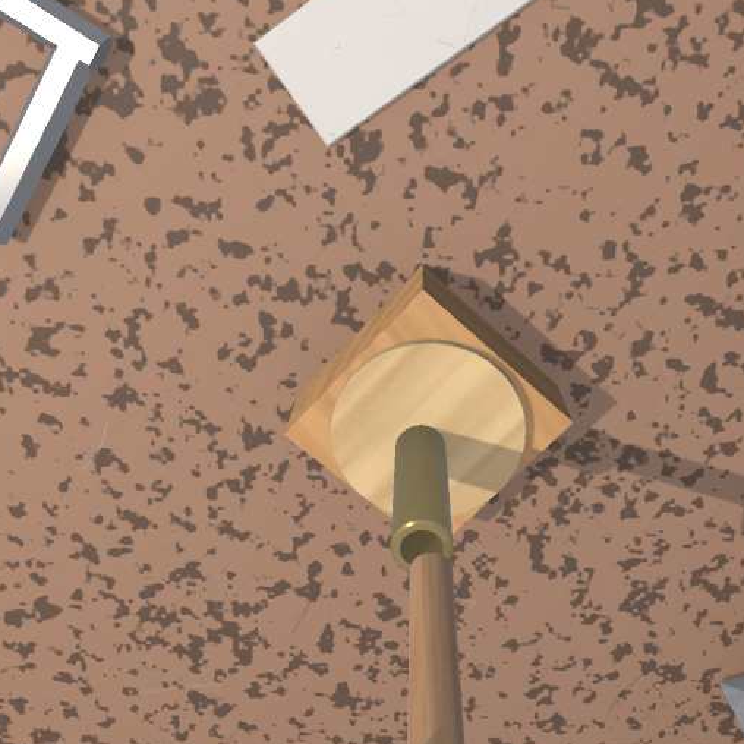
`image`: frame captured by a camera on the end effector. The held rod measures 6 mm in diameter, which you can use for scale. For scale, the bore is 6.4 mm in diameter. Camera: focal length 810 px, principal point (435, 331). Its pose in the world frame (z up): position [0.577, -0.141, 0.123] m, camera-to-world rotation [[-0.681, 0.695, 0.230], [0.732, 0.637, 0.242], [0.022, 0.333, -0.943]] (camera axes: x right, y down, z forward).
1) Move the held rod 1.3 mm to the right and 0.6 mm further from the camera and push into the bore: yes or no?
No. That move goes the wrong way. Shift the held rod 1.3 mm to the left and 0.6 mm further from the camera. Then guide it straight in.
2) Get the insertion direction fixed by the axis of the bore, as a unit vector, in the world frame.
[0.00, 0.00, -1.00]
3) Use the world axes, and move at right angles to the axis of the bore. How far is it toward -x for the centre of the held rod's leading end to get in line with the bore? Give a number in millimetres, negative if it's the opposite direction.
-1.3
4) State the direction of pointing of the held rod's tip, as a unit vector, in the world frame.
[0.00, 0.00, -1.00]
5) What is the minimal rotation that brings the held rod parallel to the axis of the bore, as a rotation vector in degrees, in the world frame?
[0, 0, 0]
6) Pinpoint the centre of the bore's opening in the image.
(421, 548)
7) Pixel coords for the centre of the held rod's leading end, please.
(431, 570)
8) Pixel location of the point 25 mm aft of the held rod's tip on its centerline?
(435, 710)
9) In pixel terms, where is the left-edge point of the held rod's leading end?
(409, 571)
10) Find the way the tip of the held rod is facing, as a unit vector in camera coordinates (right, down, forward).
[-0.02, -0.33, 0.94]
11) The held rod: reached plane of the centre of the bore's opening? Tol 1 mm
No
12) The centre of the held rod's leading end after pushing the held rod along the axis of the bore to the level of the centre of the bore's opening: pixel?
(430, 545)
